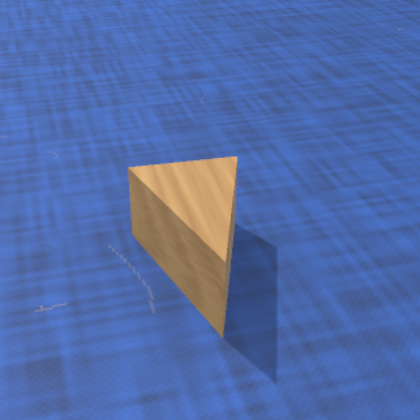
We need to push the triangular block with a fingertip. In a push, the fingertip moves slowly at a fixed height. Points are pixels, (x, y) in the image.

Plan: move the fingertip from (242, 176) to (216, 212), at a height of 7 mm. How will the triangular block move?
It slides, and turns clockwise by about 5° (seen from above).
